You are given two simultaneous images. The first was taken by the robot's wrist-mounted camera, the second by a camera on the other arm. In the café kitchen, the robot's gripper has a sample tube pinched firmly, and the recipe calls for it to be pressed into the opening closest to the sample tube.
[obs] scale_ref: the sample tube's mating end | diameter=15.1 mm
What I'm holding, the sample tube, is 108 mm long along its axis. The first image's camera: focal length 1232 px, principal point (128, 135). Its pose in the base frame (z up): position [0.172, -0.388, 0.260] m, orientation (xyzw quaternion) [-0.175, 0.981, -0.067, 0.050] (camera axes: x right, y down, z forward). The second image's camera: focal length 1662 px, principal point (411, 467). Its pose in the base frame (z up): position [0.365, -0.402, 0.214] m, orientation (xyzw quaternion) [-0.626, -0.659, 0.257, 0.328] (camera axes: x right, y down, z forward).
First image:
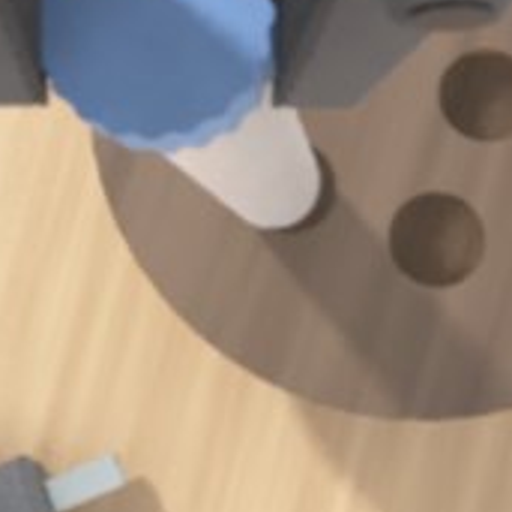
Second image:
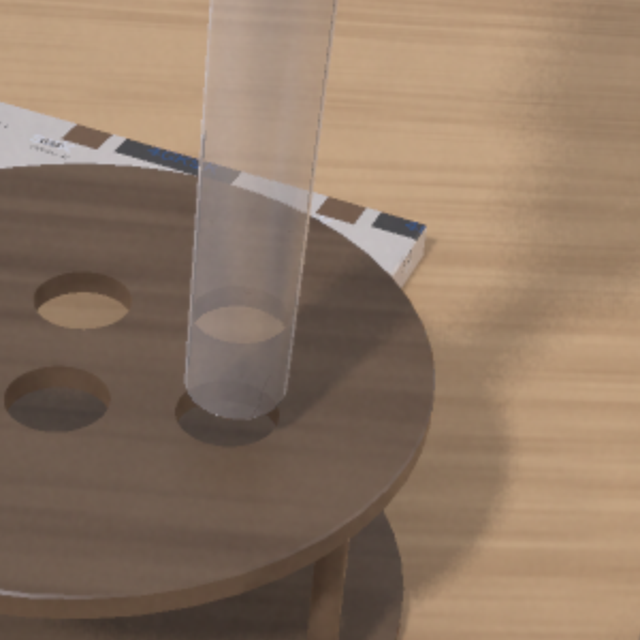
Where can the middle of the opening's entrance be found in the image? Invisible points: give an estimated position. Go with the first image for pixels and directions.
(289, 186)

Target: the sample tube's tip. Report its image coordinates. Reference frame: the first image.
(272, 181)

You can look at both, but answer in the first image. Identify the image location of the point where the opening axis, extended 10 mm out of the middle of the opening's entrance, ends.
(293, 179)

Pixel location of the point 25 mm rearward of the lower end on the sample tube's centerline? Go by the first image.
(257, 161)

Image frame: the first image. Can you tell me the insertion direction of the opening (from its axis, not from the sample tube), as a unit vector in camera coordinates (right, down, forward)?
[0.08, 0.15, 0.99]

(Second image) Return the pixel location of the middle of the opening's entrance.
(227, 412)

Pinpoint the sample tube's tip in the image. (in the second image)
(235, 386)

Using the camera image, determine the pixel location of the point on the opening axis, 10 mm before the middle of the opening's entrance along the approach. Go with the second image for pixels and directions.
(229, 360)

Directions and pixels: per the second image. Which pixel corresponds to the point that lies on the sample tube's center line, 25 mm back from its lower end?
(248, 258)

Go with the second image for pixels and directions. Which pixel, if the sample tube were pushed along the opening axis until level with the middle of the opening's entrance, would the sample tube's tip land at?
(233, 425)

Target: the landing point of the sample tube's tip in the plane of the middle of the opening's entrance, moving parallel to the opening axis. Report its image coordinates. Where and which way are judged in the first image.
(270, 186)

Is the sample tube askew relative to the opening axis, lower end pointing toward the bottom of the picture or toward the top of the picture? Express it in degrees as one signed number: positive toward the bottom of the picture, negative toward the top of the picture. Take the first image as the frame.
0

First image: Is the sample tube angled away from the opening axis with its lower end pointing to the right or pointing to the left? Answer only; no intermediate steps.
right

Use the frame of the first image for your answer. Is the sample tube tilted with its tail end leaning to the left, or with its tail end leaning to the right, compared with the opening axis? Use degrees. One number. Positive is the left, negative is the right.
+7

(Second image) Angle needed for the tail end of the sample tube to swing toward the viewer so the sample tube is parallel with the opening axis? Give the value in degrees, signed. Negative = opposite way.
-7

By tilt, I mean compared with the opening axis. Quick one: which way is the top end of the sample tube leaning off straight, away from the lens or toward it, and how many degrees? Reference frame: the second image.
Toward the lens, 7°

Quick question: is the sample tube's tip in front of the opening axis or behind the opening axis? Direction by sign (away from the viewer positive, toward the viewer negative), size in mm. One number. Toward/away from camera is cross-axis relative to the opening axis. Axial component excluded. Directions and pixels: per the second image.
-3.0

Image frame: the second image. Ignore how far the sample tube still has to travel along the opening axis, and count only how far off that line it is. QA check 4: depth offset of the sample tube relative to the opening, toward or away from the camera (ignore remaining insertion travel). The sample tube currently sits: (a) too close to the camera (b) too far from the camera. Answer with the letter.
a
